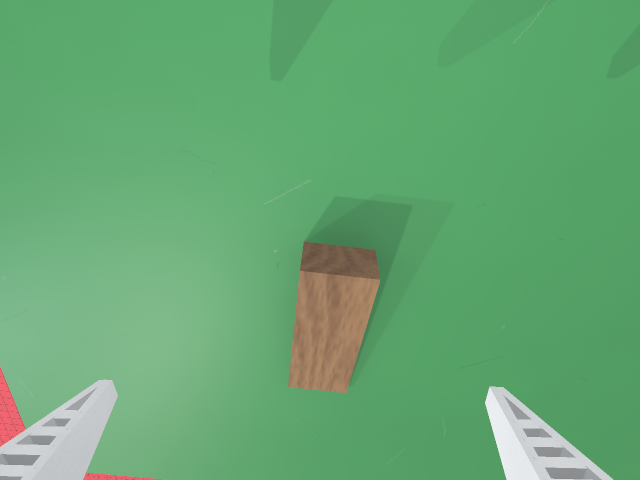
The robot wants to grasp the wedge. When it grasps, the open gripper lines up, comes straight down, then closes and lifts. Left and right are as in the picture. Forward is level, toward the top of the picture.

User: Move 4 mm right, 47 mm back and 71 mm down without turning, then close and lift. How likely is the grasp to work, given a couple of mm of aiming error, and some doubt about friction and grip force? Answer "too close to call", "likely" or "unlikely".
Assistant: likely
